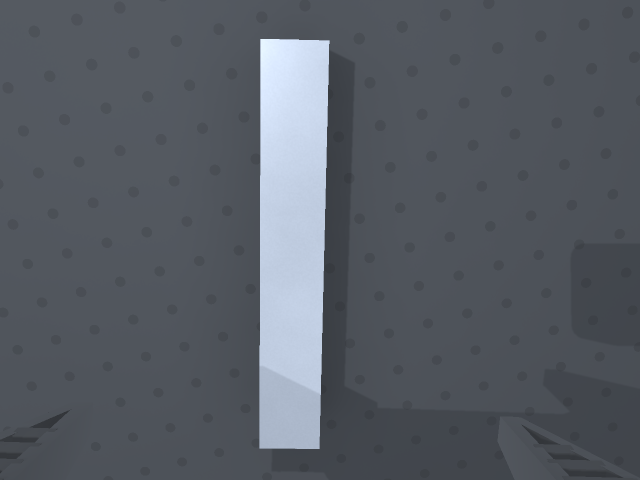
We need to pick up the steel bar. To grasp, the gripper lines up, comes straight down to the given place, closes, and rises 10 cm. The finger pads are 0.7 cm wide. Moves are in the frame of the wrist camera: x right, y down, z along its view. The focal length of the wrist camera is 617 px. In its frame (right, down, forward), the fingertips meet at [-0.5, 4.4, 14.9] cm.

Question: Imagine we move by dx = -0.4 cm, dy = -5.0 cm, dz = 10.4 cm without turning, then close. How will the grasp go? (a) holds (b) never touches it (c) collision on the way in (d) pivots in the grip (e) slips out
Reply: a

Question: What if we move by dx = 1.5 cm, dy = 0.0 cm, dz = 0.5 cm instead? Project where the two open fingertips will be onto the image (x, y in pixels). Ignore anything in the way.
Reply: [162, 409] and [553, 422]

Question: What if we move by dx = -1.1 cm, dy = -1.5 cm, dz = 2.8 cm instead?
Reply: [89, 335] and [431, 347]

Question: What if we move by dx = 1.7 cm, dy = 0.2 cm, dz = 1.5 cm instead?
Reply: [177, 407] and [544, 420]

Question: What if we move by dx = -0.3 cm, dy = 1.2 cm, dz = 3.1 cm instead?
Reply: [120, 425] and [456, 436]

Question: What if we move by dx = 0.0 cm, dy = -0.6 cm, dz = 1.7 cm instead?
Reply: [116, 376] and [480, 389]

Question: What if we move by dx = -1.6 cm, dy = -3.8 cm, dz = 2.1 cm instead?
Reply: [63, 255] and [418, 269]

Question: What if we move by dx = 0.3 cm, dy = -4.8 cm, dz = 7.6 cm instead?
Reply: [177, 224] and [445, 235]
